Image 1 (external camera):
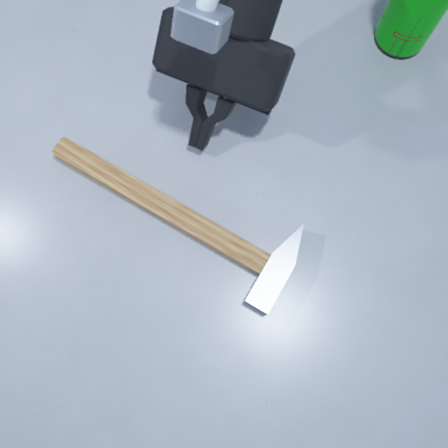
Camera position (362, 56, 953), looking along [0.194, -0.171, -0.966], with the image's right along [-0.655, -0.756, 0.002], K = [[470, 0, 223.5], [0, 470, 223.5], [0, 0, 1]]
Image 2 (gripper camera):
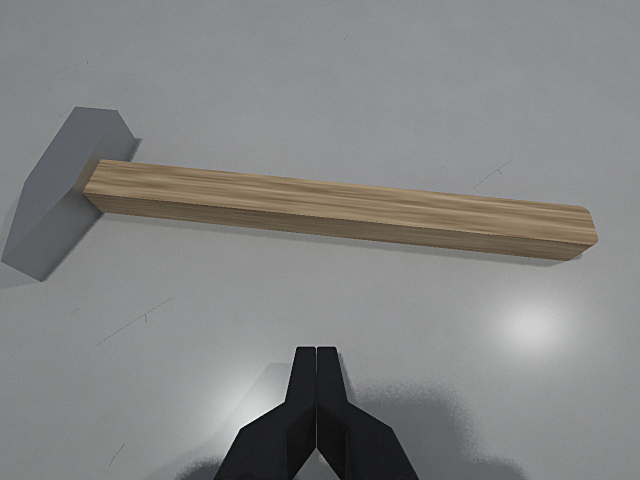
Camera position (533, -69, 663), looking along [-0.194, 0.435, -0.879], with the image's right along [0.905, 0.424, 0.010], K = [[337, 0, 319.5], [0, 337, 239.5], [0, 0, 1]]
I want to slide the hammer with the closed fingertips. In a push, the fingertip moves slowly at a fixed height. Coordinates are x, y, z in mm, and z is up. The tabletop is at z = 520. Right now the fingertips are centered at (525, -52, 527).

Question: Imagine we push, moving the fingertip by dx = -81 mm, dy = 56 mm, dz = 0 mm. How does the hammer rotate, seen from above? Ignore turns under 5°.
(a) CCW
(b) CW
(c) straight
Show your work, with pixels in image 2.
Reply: The push goes from (316, 368) to (217, 186).
In image 2, it goes mostly up.
The center of mass is at (115, 180). Projected to the push's height, it's at (119, 184).
The push's line passes right of the center of mass.
Pushing up, right of the center of mass, turns it counterclockwise.
Answer: a
